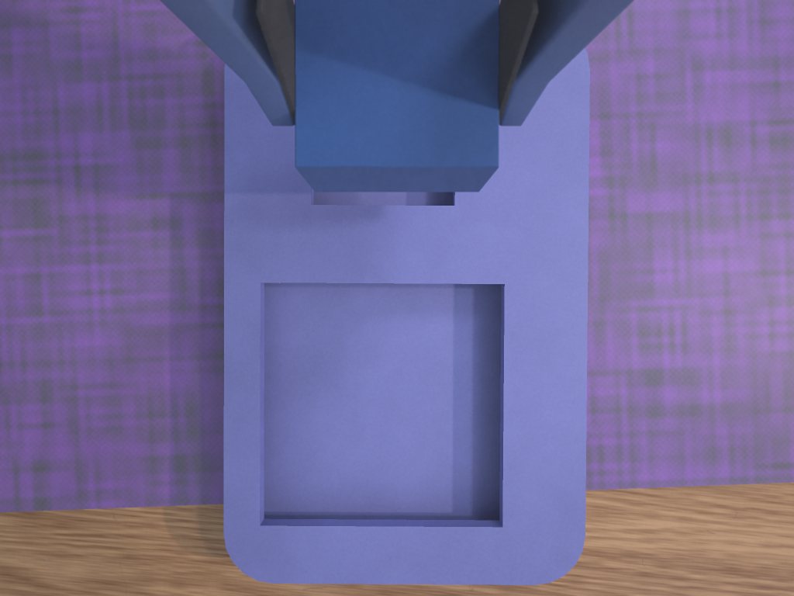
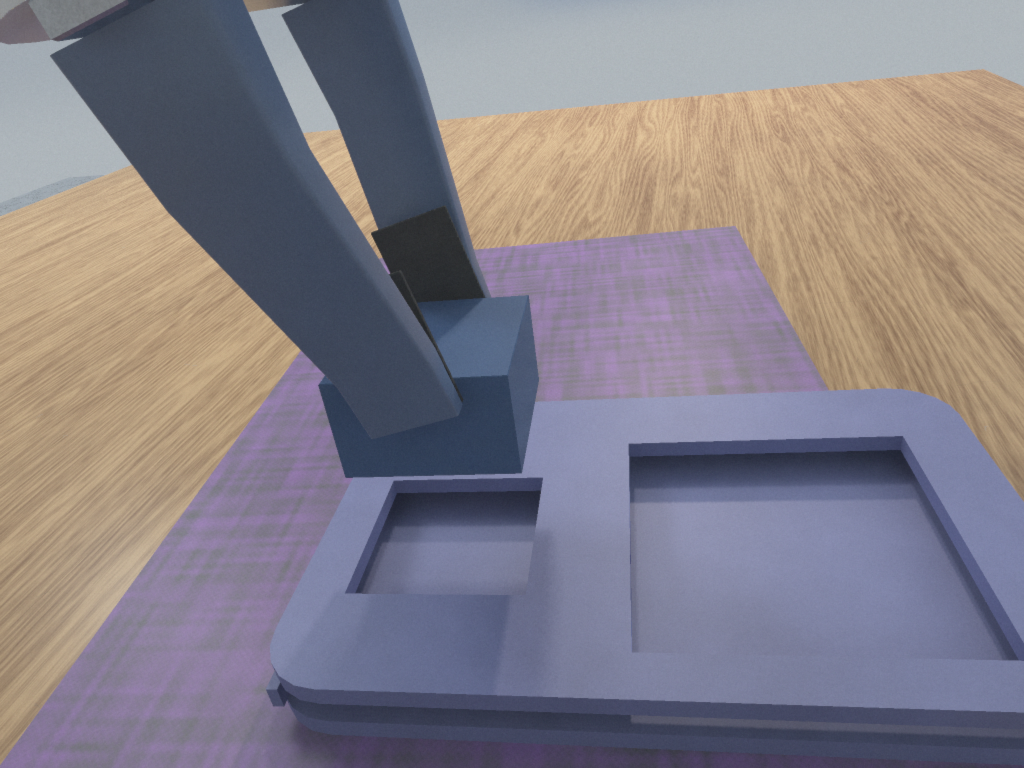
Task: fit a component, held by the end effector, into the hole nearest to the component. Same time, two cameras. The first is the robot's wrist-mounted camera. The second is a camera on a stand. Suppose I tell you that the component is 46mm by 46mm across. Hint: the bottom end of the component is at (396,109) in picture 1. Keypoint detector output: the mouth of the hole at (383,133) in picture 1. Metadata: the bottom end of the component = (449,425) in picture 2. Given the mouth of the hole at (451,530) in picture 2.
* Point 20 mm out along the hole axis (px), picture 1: (381,112)
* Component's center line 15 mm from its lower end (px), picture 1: (396,88)
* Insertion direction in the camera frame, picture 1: [0.00, -0.01, 1.00]
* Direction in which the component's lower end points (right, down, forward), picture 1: [0.00, -0.01, 1.00]
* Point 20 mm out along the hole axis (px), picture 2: (440,477)
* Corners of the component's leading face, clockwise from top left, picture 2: (392,387), (539,380), (522,474), (345,478)
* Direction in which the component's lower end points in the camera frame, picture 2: [0.12, 0.86, 0.49]
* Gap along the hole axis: 34.1 mm
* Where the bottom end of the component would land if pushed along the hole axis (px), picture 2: (468,520)
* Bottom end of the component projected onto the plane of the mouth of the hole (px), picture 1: (396,145)
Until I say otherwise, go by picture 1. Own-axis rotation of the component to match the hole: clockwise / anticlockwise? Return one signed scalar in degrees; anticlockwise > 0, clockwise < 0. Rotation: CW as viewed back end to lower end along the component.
0
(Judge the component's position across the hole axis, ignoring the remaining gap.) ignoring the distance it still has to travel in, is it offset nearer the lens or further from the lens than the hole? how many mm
nearer the lens, 4.5 mm
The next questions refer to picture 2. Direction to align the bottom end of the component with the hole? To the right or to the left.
Left
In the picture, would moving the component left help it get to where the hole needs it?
Yes
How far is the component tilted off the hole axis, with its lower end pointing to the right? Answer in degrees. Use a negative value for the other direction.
0
